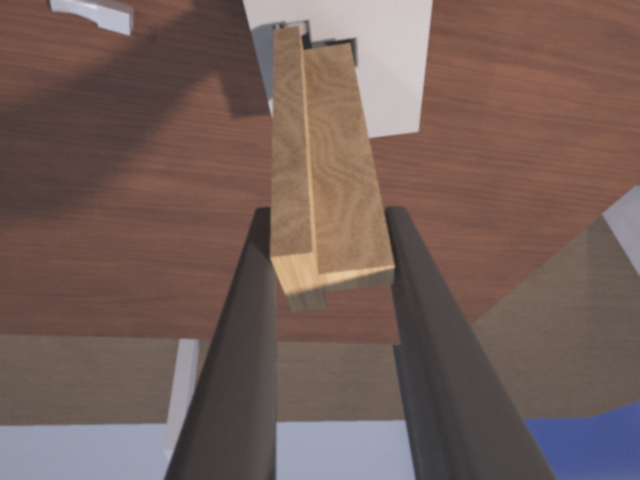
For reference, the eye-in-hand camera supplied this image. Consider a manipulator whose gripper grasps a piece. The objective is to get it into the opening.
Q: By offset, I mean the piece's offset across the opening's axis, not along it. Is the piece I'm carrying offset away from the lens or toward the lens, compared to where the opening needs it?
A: It's offset toward the lens.
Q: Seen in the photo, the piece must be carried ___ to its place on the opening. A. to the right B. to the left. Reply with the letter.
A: A
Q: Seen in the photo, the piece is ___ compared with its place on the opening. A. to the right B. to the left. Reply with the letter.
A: B
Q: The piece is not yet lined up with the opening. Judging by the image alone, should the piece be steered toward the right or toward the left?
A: Toward the right
